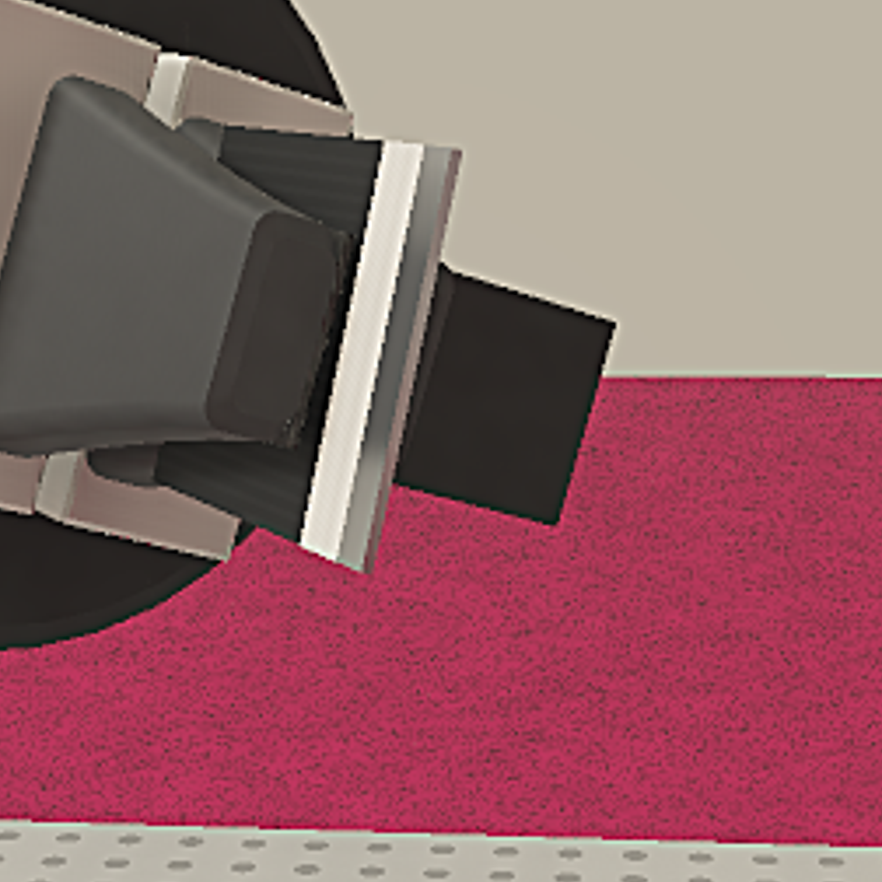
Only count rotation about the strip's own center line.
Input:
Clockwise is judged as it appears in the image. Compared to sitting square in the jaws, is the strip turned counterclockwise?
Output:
Yes

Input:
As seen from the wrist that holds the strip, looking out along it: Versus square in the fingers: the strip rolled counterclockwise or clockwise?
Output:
Clockwise

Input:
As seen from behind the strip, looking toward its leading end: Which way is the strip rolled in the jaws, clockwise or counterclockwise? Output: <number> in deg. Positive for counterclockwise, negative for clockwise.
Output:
-4

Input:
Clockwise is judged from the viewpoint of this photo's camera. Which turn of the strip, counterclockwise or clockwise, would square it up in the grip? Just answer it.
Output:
Clockwise
